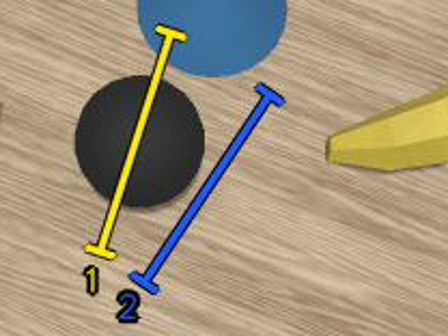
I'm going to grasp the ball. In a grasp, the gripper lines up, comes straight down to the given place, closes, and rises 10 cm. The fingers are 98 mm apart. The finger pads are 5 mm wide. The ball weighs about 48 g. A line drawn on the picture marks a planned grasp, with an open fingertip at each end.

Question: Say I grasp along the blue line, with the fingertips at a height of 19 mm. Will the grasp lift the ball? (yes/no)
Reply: no
